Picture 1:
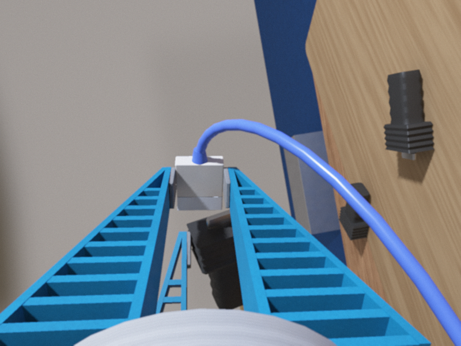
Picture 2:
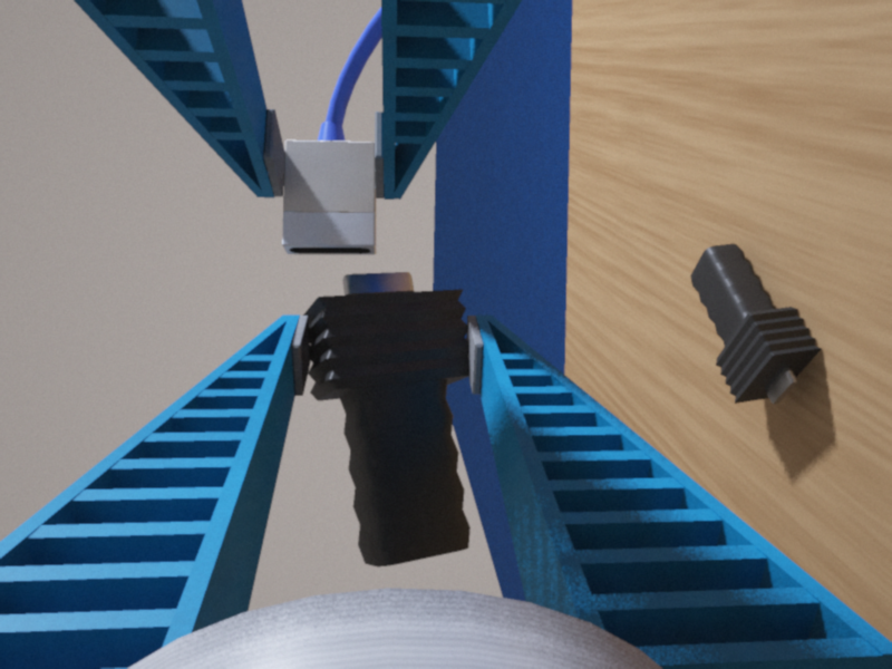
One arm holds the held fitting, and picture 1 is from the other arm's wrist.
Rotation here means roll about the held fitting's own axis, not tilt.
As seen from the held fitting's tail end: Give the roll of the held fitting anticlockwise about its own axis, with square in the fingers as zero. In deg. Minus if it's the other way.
-18
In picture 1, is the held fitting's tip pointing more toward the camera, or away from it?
toward
